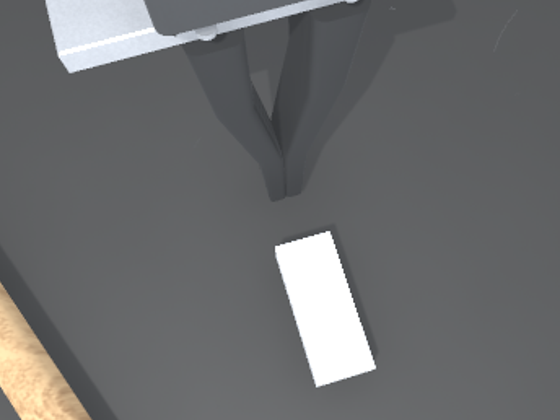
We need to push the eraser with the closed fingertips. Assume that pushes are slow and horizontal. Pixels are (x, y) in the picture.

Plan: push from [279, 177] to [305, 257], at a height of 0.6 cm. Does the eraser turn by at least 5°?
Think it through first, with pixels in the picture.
In the picture, it goes mostly down.
The center of mass is at [322, 309].
The push's line passes through the center of mass.
Pushing down, through the center of mass, slides it with almost no turn.
Answer: No
